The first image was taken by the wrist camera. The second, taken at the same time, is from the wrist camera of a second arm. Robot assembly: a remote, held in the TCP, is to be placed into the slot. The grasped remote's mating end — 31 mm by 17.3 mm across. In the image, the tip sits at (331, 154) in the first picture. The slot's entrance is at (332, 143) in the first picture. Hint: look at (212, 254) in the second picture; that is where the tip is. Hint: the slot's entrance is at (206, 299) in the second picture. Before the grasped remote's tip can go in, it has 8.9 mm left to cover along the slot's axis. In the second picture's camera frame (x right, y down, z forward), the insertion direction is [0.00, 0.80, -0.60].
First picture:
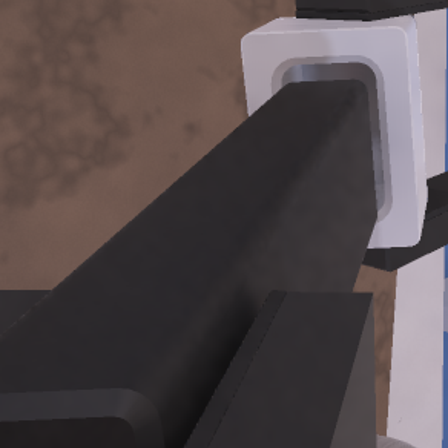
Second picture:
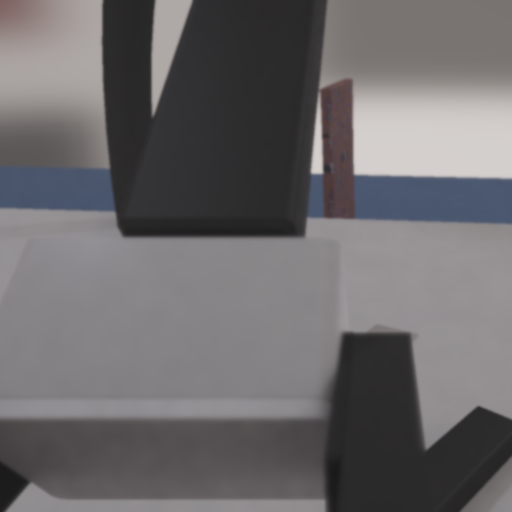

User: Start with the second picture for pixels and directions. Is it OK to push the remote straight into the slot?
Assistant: Yes. It's lined up and straight, so guide it straight in.
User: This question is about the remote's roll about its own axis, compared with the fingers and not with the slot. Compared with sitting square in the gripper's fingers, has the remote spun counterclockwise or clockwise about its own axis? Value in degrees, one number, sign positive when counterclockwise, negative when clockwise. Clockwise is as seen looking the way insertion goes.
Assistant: 3.2
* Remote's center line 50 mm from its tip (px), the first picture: (280, 237)
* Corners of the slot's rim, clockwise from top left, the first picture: (277, 66), (374, 62), (385, 216), (293, 220)
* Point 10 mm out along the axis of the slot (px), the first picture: (325, 155)
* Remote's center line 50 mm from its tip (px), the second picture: (248, 82)
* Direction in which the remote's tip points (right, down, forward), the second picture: [0.00, 0.80, -0.60]
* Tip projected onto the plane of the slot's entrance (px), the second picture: (204, 295)
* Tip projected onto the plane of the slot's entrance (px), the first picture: (337, 143)
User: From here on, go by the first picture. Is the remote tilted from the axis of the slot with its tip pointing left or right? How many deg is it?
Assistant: Right, 0.1°
